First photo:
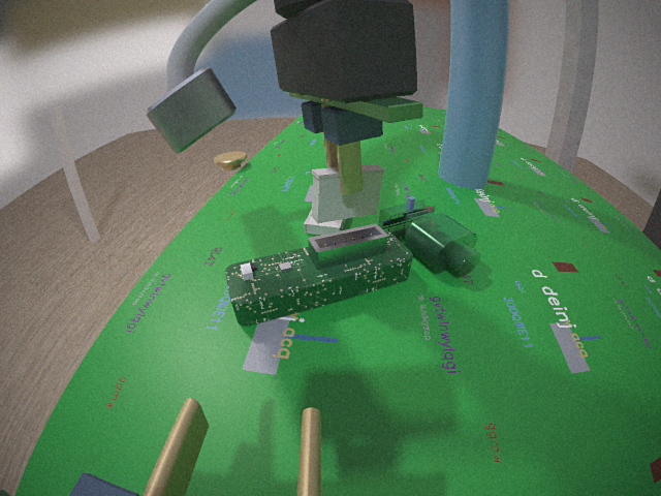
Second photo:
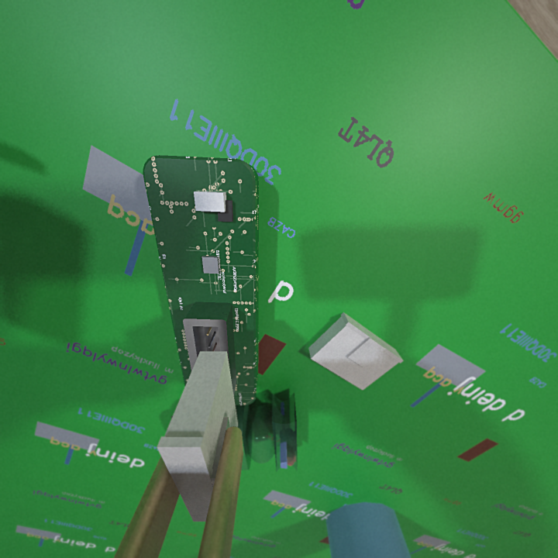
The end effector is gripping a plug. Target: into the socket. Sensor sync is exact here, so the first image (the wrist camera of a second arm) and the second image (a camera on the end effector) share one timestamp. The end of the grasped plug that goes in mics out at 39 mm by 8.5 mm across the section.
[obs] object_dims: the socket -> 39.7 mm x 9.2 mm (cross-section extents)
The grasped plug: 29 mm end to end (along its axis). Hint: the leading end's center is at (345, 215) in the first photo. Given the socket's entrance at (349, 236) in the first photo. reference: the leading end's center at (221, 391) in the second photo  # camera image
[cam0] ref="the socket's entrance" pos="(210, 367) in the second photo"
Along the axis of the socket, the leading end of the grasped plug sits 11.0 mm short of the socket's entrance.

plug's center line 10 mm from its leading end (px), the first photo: (346, 199)
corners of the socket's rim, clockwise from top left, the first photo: (314, 239), (374, 226), (382, 234), (320, 248)
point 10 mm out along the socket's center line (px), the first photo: (349, 222)
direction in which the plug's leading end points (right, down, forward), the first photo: [-0.06, 0.82, 0.58]
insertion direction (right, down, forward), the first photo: [-0.01, 0.81, 0.58]
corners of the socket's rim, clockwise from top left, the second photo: (192, 326), (218, 326), (224, 401), (203, 401)
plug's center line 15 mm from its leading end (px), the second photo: (210, 434)
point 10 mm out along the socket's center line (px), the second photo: (203, 388)
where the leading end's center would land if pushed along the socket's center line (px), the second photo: (227, 368)
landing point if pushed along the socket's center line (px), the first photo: (344, 231)

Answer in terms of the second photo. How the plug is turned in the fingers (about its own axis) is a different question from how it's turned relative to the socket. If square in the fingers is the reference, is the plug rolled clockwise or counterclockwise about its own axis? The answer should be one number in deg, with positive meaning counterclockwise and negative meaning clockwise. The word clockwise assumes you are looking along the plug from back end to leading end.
0

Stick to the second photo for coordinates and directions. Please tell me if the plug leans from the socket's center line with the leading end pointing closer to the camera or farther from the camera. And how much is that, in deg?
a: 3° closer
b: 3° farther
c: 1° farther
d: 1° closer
a

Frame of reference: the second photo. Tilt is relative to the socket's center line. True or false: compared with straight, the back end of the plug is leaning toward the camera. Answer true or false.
false

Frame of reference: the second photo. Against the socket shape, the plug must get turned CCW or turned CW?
CW

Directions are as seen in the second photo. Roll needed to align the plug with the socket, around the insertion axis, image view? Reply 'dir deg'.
cw 3

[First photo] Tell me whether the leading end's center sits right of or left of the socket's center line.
left

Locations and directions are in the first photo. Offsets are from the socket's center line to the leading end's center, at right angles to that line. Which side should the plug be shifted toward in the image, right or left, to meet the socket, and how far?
Right, 2.8 mm
